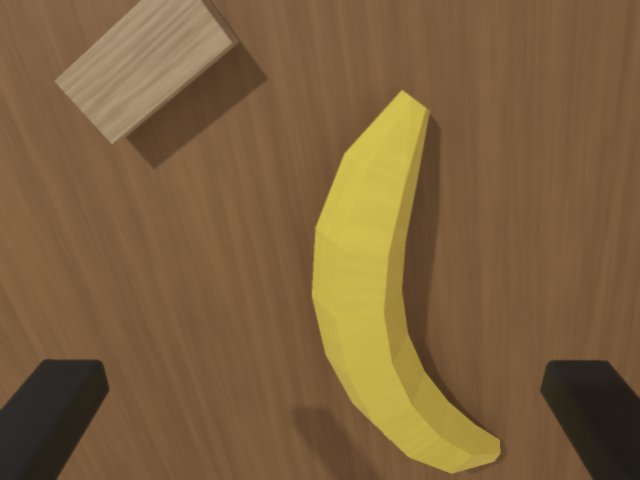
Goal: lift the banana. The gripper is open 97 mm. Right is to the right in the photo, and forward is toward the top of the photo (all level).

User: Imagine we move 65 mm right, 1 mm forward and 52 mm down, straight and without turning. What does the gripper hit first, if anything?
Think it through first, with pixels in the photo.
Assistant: Path of the gripper's tip: [323, 373] to [524, 264]
Height above the table: 70 mm to 18 mm
After 70 mm, a finger hits the banana at [339, 287].
Answer: The banana
